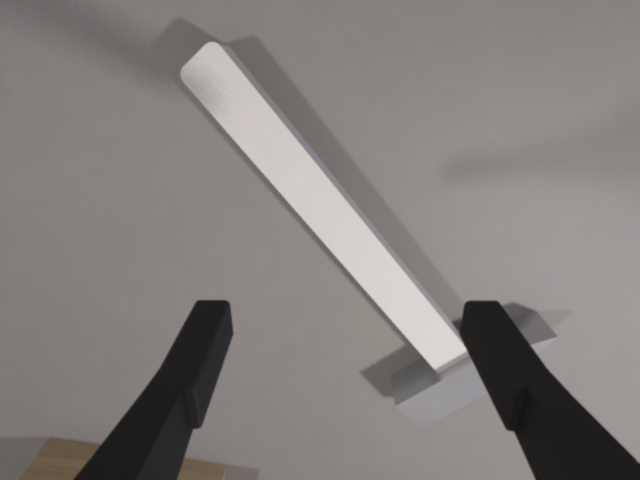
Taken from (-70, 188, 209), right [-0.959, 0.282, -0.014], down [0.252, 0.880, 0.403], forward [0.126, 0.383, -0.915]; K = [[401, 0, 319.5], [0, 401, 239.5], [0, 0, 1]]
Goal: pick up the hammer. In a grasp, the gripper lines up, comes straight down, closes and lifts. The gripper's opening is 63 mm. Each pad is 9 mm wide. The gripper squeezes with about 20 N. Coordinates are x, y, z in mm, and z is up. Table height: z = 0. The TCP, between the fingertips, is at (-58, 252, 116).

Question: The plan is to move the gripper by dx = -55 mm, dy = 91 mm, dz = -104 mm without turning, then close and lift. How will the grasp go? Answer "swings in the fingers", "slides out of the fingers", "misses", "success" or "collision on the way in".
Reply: collision on the way in

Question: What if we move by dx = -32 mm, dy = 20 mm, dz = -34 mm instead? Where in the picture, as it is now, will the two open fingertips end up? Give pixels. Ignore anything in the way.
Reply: (354, 289) and (529, 289)

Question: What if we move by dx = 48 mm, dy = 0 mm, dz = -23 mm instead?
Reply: (116, 310) and (299, 311)

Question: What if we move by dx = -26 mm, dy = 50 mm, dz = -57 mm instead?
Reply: (354, 320) and (496, 320)

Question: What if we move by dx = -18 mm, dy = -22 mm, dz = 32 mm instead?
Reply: (243, 298) and (605, 299)

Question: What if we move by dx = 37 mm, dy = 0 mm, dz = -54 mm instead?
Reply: (176, 262) and (329, 262)

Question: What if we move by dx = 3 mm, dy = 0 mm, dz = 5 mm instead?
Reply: (217, 332) and (455, 333)

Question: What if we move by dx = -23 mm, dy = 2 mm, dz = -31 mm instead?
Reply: (315, 254) and (500, 254)

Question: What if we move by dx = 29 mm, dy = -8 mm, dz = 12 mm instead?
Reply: (104, 346) and (355, 347)
